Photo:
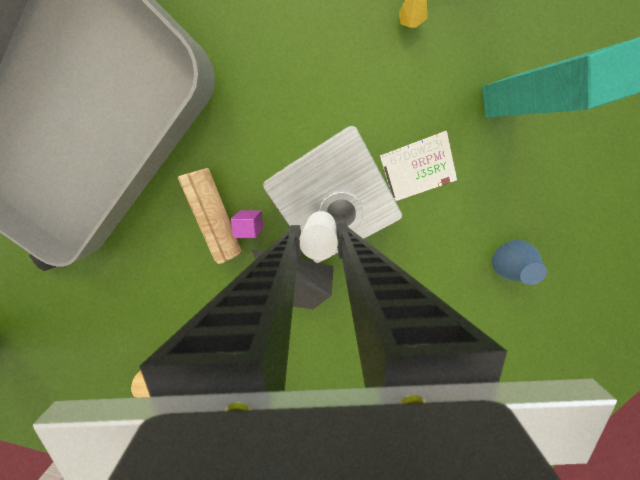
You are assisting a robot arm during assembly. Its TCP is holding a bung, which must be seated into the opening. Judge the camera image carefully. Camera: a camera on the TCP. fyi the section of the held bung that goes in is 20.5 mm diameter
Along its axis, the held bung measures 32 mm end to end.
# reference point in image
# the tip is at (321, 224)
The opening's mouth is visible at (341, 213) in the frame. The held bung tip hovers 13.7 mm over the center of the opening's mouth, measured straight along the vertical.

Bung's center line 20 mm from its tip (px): (319, 235)
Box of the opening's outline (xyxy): [326, 199, 356, 227]
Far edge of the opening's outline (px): (340, 228)
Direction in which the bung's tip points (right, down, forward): [0.06, -0.37, 0.93]
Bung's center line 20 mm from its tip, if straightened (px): (319, 235)
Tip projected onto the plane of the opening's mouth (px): (322, 218)
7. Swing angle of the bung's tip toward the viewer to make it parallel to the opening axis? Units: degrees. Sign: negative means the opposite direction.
0
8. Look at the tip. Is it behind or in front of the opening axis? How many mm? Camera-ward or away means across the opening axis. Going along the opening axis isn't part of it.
4 mm behind
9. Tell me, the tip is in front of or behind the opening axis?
Behind
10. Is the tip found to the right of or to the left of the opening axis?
Left
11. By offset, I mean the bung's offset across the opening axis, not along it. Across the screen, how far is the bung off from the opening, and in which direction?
13 mm to the left
